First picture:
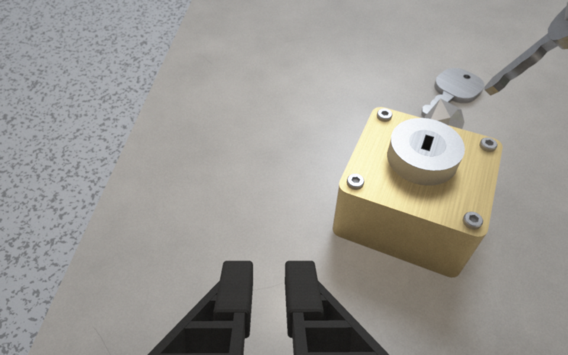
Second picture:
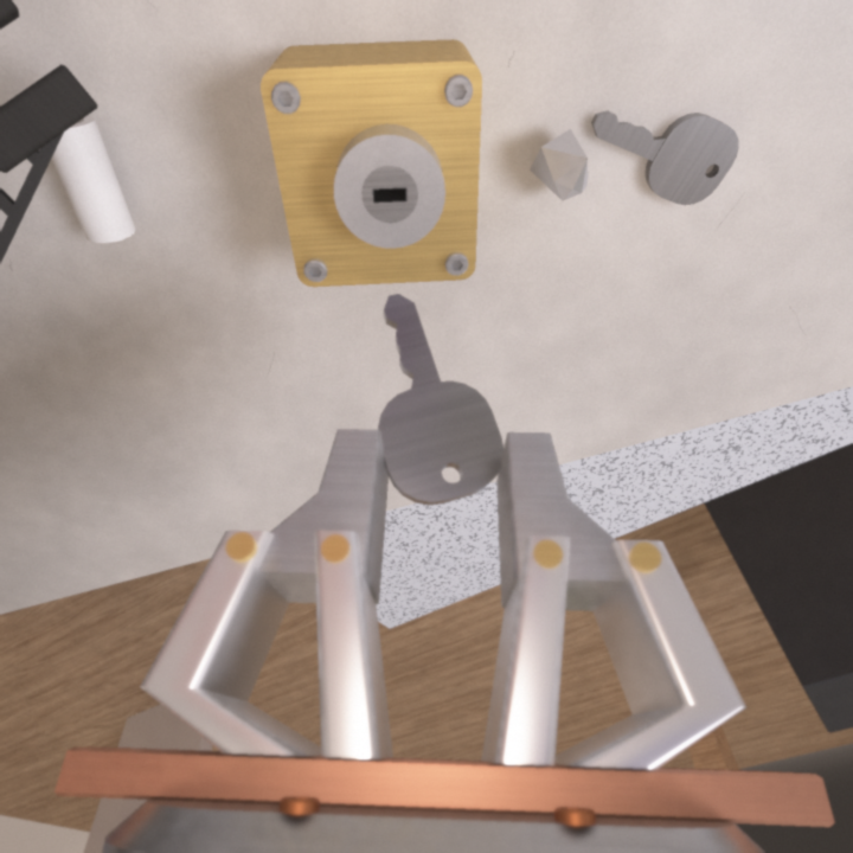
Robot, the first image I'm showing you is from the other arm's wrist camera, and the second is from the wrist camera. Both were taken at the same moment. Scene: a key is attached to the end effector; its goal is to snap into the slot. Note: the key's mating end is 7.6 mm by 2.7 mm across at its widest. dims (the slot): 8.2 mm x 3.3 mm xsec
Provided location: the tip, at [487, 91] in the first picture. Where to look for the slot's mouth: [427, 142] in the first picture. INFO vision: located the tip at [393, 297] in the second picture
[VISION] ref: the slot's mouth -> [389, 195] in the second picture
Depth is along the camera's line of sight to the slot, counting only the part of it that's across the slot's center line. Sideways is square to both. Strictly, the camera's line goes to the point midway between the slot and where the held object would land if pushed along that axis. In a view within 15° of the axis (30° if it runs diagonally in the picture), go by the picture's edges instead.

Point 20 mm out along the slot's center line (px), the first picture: [442, 101]
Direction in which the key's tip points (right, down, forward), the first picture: [-0.55, 0.54, 0.64]
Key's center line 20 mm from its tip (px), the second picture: [420, 380]
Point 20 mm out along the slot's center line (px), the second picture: [390, 229]
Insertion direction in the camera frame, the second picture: [-0.05, -0.67, 0.74]
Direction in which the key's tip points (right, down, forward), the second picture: [-0.29, -0.92, 0.27]
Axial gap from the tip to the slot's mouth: 28.2 mm
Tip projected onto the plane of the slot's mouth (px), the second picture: [392, 242]
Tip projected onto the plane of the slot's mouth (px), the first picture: [459, 152]
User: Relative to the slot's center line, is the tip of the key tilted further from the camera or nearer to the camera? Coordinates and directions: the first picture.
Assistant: Nearer
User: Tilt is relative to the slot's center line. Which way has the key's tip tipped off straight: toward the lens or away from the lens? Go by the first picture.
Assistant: Toward the lens, by 18.3°.
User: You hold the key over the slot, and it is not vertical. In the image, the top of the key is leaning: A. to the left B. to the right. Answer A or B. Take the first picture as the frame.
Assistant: B
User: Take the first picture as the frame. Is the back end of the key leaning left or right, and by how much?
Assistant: Right, 29.0°
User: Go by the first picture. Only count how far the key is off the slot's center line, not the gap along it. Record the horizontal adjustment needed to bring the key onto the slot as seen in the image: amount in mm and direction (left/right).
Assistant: 11.7 mm left
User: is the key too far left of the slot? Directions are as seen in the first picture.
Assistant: no
